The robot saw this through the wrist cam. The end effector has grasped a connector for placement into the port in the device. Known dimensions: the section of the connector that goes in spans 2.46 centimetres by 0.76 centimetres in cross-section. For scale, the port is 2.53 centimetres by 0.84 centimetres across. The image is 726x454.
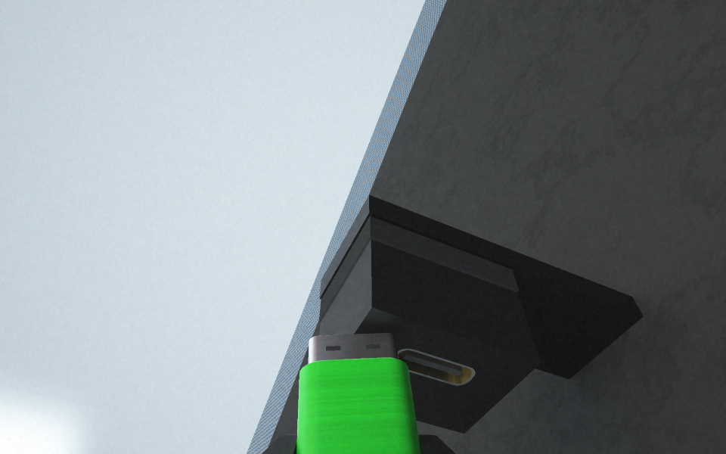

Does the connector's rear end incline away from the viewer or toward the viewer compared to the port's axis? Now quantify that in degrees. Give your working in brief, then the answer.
If it were straight, the connector would be seen about 50° from end-on
It's seen about 54° from end-on
Its rear end leans 54 - 50 = 4° away from the viewer, so its tip points toward the viewer
Final answer: 4 deg away

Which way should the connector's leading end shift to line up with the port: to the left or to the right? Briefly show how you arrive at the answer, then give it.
Tip at [352, 341], port at [433, 367]
Gap along the axis ≈ 2.6 mm
Pushed straight in, it lands at [352, 334]
Its miss has a component of 78.8 px to the left
Scale that way ≈ 3.39 px/mm
Offset = 78.8 / 3.39 = 23.2 mm
Final answer: right

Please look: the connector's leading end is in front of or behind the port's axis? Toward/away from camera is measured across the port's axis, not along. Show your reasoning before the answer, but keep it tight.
Tip at [352, 341], port at [433, 367]
Gap along the axis ≈ 2.6 mm
Pushed straight in, it lands at [352, 334]
Its miss has a component of 36.1 px toward the viewer
Scale that way ≈ 2.18 px/mm
Offset = 36.1 / 2.18 = 16.6 mm
Final answer: in front

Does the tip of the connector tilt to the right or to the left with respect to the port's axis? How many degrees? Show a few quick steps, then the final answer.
Tip at [352, 341]
30 mm back along its center line: [358, 445]
If it were straight, that would be at [349, 442]
The difference has a component of 7.6 px to the right
At about 4.21 px/mm, that's 7.6 / 4.21 = 1.8 mm
Its rear end leans asin(1.8 / 30) = 3° that way, so its tip points to the left
Final answer: 3 deg left

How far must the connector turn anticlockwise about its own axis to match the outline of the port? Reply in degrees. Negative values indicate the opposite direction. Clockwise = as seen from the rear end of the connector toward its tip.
-24
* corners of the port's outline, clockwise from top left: [402, 348], [476, 370], [462, 385], [390, 364]
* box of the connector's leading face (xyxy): [308, 331, 396, 351]
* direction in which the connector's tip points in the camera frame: [-0.05, -0.66, 0.75]
